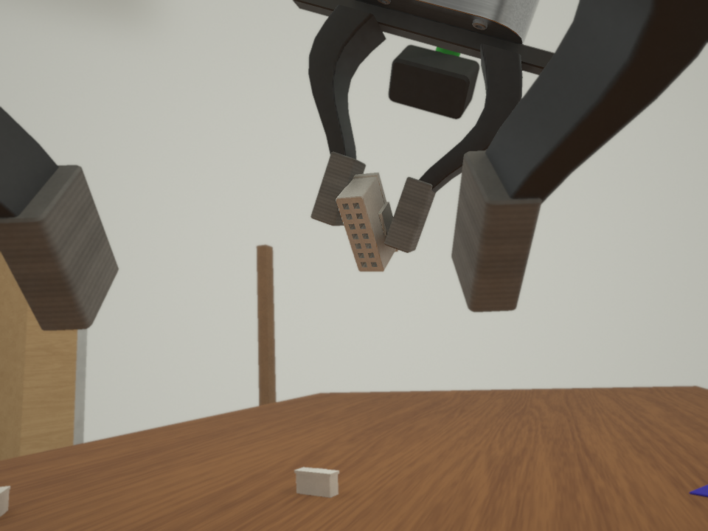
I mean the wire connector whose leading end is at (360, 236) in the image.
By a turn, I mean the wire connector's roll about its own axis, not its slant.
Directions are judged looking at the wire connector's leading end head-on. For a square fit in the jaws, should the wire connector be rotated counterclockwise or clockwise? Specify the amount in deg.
clockwise, 25°
